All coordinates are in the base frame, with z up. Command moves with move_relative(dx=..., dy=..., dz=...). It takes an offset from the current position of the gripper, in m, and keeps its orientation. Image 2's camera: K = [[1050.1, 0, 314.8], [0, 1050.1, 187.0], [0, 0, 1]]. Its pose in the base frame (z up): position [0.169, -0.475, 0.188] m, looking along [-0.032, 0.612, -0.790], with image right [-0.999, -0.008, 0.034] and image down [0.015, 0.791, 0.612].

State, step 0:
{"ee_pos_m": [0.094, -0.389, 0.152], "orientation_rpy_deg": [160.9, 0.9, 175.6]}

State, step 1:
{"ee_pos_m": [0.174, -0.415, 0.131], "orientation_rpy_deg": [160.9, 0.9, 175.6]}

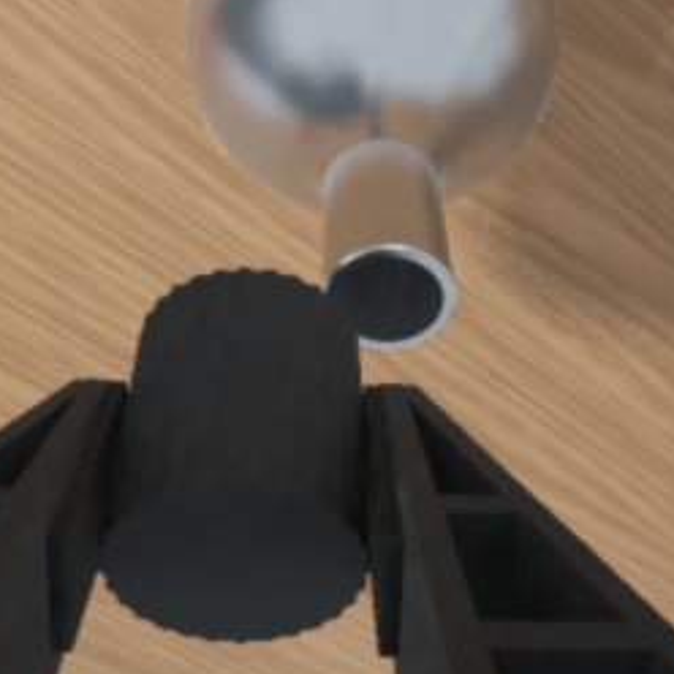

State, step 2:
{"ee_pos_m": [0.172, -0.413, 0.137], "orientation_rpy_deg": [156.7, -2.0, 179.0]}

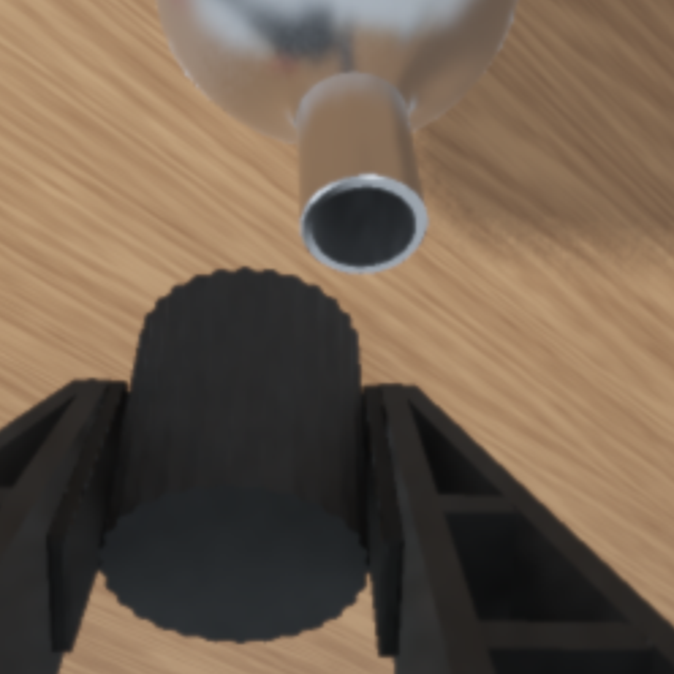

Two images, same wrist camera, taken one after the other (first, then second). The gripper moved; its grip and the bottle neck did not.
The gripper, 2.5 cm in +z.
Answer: move_relative(dx=0.000, dy=0.000, dz=0.025)
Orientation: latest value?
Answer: [156.7, -2.0, 179.0]
